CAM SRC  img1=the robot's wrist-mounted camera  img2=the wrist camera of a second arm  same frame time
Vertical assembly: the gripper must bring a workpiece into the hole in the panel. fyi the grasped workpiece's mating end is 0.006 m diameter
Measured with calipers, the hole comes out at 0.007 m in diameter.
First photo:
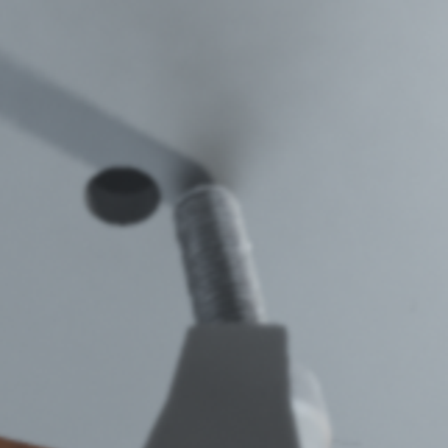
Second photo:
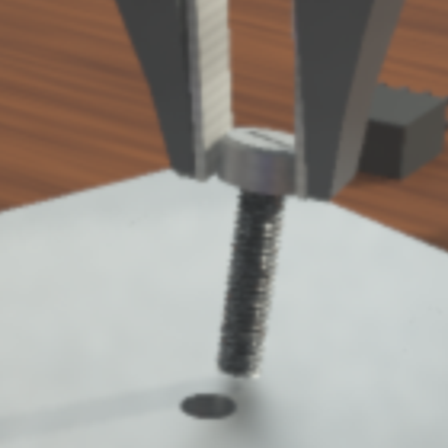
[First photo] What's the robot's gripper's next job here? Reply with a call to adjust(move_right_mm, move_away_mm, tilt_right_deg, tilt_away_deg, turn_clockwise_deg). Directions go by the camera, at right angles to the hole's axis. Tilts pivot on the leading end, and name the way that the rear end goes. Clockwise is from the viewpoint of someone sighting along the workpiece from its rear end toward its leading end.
adjust(-7.4, 0.2, -9, -2, 0)
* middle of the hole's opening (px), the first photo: [122, 196]
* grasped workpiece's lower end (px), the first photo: [204, 208]
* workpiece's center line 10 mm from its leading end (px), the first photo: [223, 287]
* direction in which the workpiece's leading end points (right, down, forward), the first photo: [-0.22, -0.62, 0.75]
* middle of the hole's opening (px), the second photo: [208, 406]
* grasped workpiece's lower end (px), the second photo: [238, 370]
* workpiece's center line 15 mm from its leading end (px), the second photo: [254, 251]
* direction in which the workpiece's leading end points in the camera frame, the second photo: [-0.16, 0.88, 0.45]
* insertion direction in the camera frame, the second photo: [-0.06, 0.83, 0.56]
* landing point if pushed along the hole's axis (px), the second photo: [237, 382]
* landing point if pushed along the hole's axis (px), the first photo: [204, 196]
